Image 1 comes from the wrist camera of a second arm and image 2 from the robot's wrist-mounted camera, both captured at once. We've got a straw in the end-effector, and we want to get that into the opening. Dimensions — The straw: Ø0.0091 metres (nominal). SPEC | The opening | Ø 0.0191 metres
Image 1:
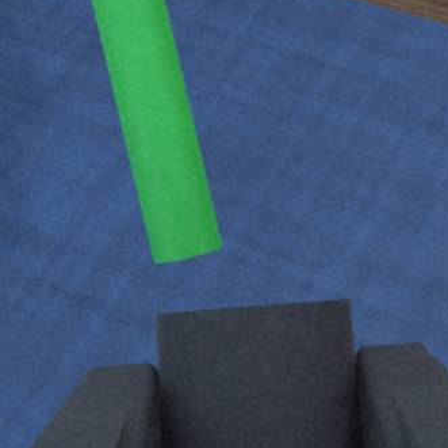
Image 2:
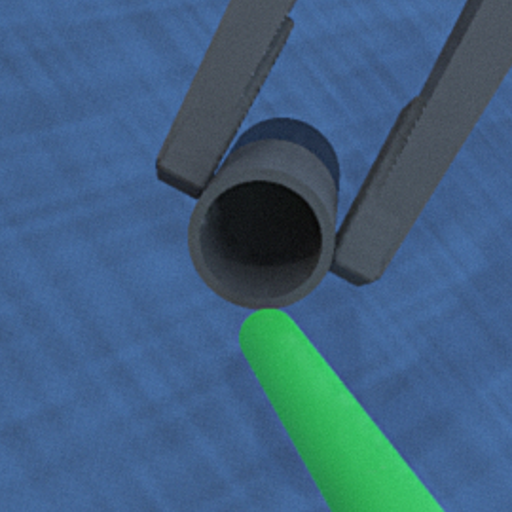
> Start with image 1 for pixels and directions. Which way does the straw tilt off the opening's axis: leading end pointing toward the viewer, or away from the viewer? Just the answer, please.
away
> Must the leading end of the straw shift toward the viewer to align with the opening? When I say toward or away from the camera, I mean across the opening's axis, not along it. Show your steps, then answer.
Image 1: leading end at [188, 254], opening at [252, 306]
Image 2: leading end at [268, 337], opening at [261, 240]
Let g be the gap along the axis, d the offset away from image 1's camera, and s the offset to the right in image 1
s ≈ -7.4 mm
In image 1 it looks 7.3 mm out along the axis: 1.0 g = 7.3
In image 2 it looks 13.9 mm out along the axis: 0.23 g + 0.96 d - 0.14 s = 13.9
Solving: g = 7.3 mm, d = 11.7 mm
Final answer: yes
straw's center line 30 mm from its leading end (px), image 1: [134, 26]
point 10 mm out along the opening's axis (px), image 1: [246, 220]
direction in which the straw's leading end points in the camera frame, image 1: [0.22, 0.97, 0.06]
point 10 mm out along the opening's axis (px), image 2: [256, 255]
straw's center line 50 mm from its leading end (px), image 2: [330, 430]
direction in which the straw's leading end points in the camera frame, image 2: [-0.31, -0.22, 0.92]
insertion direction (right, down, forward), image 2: [-0.10, -0.29, 0.95]
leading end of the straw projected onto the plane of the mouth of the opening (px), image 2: [271, 324]
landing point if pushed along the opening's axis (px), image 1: [192, 310]
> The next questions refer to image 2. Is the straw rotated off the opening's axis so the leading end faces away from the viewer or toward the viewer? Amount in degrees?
away, 7°
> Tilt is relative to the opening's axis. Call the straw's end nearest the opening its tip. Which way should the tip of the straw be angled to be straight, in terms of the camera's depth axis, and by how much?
Toward the camera, 7°
